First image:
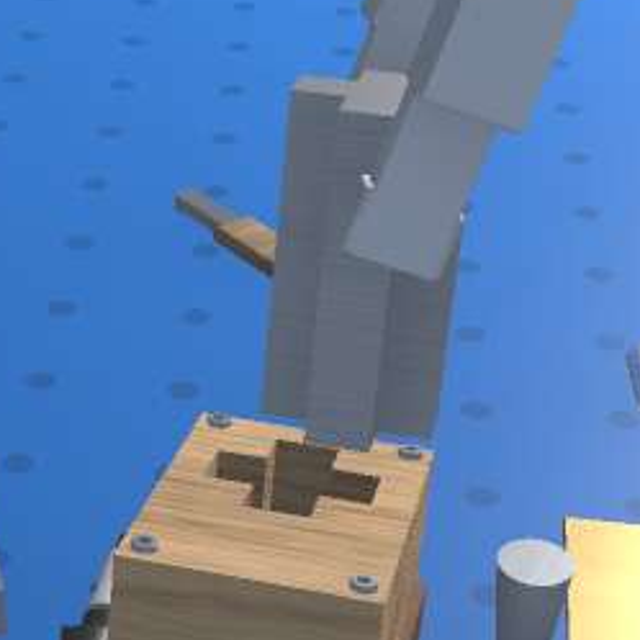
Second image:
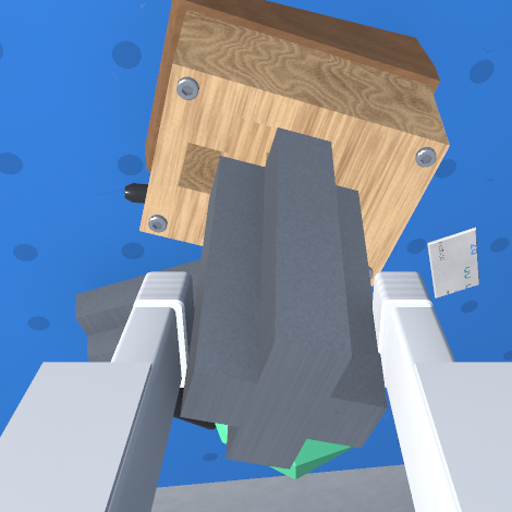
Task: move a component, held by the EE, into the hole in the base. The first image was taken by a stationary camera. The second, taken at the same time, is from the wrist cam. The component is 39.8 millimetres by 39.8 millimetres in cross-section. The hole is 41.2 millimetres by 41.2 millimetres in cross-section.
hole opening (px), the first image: (292,476)
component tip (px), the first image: (349,414)
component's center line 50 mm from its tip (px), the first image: (372,210)
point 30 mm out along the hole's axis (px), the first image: (304,362)
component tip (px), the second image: (283,195)
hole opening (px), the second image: (247,181)
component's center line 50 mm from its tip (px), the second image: (283,320)
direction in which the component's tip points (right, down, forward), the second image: [0.00, -0.71, 0.70]
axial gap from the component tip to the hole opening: 21.9 mm
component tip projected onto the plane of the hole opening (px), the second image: (283,153)
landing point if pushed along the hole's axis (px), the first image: (339,499)
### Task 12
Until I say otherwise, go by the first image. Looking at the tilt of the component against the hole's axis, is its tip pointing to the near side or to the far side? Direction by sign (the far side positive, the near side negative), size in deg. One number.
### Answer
0.0
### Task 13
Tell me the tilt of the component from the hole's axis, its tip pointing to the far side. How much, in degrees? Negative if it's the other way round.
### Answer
0.0
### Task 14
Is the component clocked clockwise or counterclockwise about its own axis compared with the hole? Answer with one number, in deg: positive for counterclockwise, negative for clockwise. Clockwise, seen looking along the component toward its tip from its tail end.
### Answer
+0.9
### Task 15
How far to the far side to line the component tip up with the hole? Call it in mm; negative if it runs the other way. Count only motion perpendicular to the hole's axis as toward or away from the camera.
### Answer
+9.7
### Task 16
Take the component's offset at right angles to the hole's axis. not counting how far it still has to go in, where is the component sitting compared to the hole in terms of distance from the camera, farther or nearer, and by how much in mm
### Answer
nearer, 9.7 mm
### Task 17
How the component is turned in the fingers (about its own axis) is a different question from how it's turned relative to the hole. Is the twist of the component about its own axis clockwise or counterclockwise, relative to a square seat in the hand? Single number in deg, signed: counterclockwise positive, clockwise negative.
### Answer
-16.5
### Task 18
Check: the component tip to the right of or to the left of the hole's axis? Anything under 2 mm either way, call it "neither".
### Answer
right
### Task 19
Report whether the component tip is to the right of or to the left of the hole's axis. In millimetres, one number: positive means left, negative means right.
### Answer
-11.8
